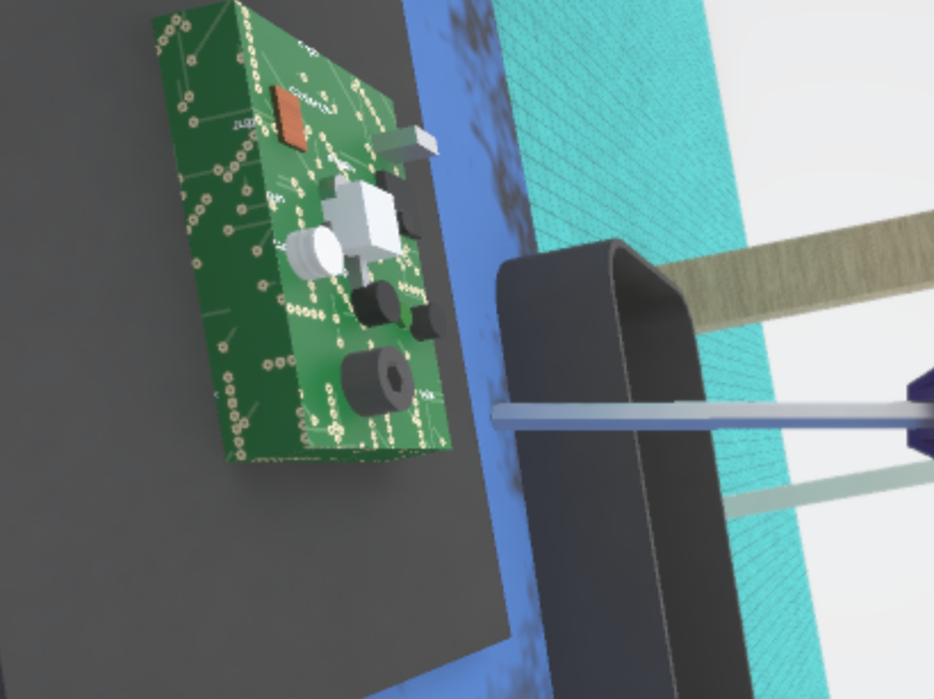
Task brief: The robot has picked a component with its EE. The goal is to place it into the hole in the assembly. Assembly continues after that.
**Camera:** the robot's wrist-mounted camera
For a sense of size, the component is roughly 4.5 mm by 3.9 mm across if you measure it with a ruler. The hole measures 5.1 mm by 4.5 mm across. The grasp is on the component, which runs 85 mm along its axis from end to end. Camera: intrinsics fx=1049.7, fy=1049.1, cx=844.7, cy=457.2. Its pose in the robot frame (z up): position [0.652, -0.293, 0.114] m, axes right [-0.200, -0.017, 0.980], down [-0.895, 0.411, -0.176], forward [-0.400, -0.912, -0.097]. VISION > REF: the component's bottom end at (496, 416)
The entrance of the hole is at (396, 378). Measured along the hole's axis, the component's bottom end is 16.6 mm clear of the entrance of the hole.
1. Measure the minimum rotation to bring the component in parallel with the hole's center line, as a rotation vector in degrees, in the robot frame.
[4, 9, 0]
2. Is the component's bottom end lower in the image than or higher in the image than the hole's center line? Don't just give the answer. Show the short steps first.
Tip at (496, 416), hole at (396, 378)
Gap along the axis ≈ 16.6 mm
Pushed straight in, it lands at (397, 435)
Its miss has a component of 56.6 px toward the bottom of the picture
Scale that way ≈ 6.28 px/mm
Offset = 56.6 / 6.28 = 9.0 mm
Final answer: Lower
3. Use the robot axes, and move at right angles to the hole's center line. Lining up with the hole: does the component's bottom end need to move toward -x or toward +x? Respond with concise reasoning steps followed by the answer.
Move toward the bottom of the picture ≈ -9.0 mm, along [-0.96, 0.28, 0.00]
Move away from the viewer ≈ 4.4 mm, along [-0.28, -0.96, 0.00]
x: -9.0 × -0.96 + 4.4 × -0.28 = 7.4 mm
Final answer: +x
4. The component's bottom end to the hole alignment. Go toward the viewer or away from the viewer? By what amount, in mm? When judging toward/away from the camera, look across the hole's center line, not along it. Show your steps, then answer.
Tip at (496, 416), hole at (396, 378)
Gap along the axis ≈ 16.6 mm
Pushed straight in, it lands at (397, 435)
Its miss has a component of 13.7 px toward the viewer
Scale that way ≈ 3.13 px/mm
Offset = 13.7 / 3.13 = 4.4 mm
Final answer: Away, 4.4 mm
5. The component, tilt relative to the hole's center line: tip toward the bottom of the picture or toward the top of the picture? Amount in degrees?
Up, 10°
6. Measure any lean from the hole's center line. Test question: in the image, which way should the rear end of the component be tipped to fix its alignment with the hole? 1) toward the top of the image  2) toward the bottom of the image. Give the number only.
1
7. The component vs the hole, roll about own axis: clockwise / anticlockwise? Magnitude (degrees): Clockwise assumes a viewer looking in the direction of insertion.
Hard to tell from this view: probably between 13° clockwise and 24° anticlockwise. I'd look again from closer, or from another side.
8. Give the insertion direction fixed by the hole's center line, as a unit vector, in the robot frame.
[0.00, 0.00, -1.00]
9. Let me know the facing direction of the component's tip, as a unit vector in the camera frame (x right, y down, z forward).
[-1.00, 0.00, 0.10]
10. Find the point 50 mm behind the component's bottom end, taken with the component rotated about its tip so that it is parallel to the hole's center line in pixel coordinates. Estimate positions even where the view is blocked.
(805, 358)
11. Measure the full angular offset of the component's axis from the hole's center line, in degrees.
10°
